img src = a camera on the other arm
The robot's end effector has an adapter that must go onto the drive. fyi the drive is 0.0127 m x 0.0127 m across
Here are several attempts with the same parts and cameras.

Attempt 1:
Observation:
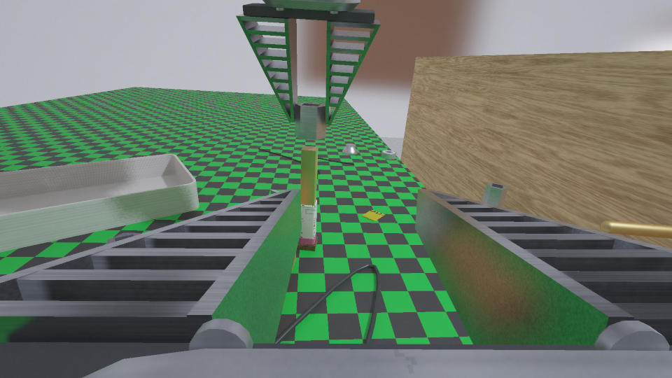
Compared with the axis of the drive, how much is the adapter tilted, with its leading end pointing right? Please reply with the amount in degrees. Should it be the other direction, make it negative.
0
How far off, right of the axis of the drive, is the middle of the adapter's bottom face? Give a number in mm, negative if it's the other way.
0.0
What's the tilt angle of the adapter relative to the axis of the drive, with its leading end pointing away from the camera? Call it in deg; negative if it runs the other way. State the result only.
0

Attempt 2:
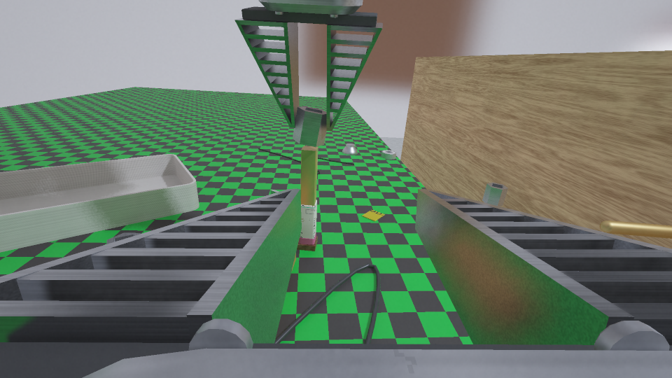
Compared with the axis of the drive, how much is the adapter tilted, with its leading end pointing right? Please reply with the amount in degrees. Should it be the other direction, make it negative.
-8
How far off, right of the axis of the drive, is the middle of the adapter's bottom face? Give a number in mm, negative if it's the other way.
-1.4
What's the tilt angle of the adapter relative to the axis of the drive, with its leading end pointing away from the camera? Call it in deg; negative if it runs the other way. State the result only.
1

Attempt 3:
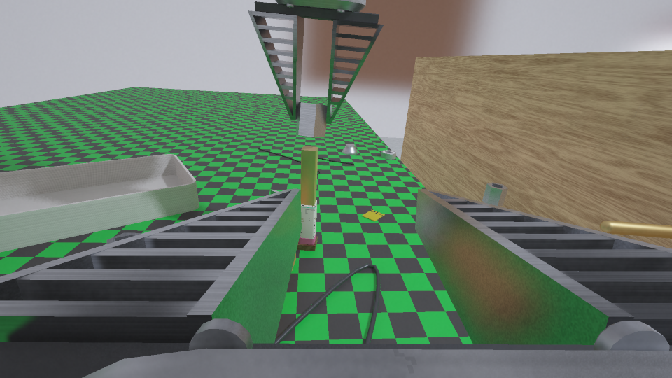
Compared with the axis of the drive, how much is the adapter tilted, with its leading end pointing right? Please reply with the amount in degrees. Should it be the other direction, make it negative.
-3
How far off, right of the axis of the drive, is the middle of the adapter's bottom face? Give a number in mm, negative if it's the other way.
0.1
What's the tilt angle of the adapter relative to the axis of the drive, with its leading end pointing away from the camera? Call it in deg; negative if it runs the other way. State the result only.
-8

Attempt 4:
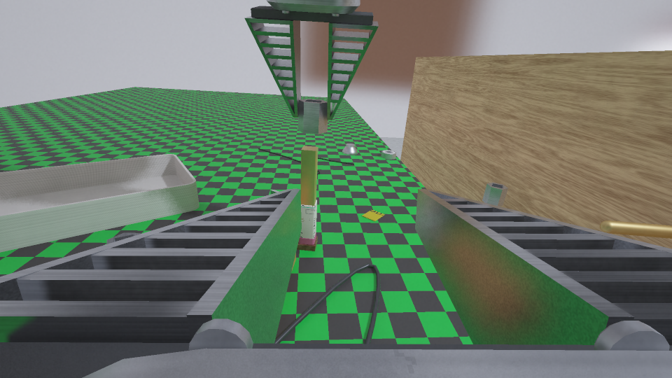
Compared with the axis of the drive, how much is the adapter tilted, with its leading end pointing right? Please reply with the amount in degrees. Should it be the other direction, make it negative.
0
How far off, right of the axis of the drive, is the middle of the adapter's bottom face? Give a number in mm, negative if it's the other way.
1.9
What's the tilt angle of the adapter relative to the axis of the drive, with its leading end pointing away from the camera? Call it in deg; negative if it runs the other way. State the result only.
0

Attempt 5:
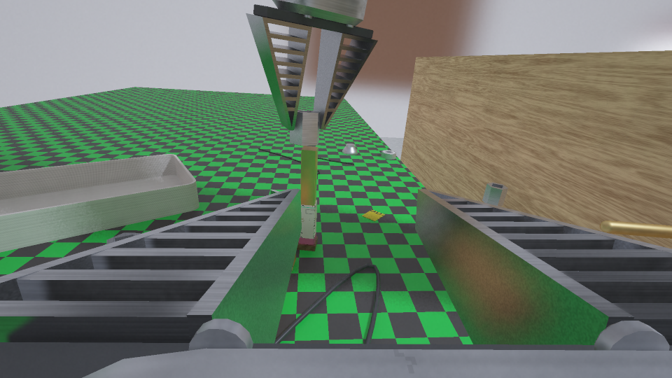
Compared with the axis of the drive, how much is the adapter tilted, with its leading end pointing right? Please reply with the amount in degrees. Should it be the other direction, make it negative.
0
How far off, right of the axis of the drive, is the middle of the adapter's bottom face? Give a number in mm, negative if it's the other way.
-4.5
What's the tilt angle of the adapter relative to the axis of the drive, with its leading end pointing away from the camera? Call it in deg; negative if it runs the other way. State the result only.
-5

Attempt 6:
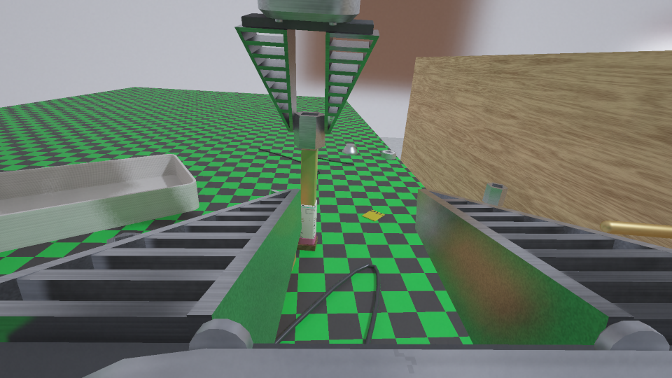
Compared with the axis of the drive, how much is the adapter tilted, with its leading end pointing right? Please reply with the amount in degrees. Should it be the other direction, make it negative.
0
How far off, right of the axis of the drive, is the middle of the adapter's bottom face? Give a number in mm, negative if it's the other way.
-0.6
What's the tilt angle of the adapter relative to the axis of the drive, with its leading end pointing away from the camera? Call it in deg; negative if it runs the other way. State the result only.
0

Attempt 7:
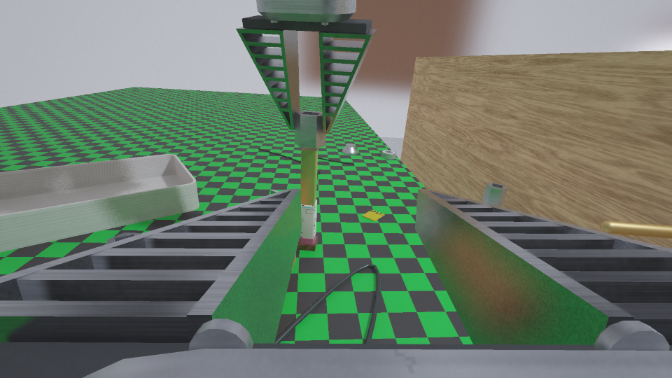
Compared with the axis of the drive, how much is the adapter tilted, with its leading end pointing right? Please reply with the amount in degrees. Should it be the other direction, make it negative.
0
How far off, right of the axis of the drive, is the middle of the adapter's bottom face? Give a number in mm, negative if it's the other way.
0.0
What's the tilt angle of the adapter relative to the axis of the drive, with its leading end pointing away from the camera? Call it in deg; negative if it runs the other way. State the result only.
0

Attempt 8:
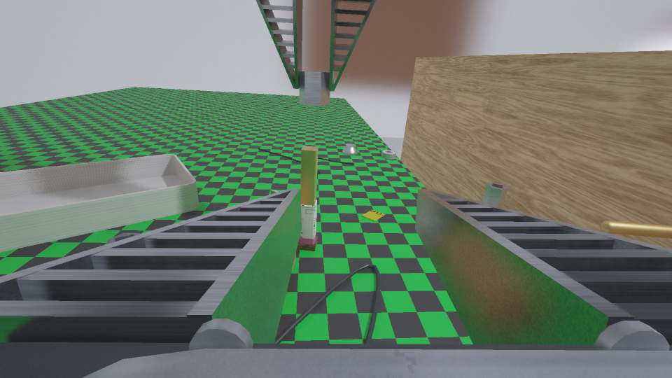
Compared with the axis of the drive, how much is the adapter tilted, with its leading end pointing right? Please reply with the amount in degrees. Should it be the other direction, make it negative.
1
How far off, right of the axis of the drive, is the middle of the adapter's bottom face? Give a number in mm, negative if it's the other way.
2.8
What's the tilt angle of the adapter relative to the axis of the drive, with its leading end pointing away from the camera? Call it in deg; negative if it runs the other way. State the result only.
-3
